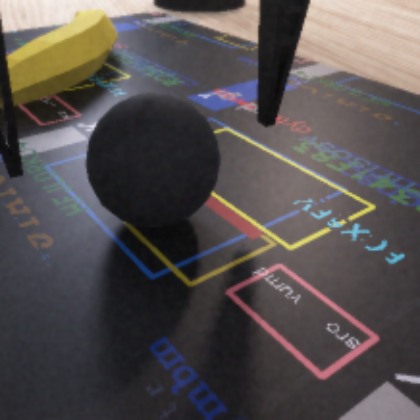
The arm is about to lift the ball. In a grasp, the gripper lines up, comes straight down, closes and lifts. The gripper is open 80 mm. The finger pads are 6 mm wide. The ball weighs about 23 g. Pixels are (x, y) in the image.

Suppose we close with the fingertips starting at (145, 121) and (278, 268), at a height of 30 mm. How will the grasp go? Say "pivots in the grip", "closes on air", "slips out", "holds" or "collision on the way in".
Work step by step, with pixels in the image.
Way in: a finger hits the ball at (145, 94).
Answer: collision on the way in
